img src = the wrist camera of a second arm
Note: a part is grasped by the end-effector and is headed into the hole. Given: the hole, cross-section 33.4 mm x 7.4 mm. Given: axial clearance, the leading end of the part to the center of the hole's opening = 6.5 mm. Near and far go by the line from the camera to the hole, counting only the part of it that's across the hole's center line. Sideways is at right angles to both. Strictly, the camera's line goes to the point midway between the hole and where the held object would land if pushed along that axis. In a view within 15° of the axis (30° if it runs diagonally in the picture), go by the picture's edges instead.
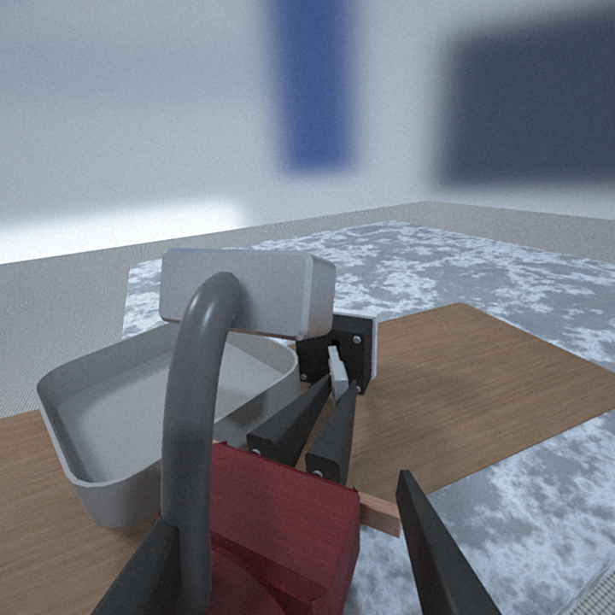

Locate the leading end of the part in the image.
(332, 361)

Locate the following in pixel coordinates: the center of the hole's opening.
(336, 357)

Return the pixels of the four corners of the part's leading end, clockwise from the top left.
(328, 346), (335, 345), (336, 375), (329, 376)

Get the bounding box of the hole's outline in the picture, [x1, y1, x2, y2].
[331, 338, 340, 374]

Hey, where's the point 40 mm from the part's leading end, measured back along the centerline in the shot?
(340, 394)

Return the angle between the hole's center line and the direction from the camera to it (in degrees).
39°

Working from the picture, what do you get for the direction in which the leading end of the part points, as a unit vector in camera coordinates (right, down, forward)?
[-0.07, -0.43, 0.90]

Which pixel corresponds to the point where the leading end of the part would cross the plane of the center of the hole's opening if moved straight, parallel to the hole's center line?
(335, 357)

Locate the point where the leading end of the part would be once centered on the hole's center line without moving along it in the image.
(333, 361)

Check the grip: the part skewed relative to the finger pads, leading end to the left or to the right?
Left

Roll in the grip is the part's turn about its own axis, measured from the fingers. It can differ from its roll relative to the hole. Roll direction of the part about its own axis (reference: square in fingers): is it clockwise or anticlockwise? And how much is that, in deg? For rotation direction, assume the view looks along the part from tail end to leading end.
0°

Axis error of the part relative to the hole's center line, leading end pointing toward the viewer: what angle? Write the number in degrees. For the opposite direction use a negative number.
-13

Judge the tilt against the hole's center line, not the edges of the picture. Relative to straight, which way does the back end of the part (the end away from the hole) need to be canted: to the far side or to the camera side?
Far side

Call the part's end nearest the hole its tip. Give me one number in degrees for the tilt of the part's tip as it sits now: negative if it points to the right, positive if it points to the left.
+26°

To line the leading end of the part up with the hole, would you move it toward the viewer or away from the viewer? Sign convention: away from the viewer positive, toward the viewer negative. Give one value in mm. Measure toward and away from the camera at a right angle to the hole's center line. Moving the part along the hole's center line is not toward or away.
-0.3
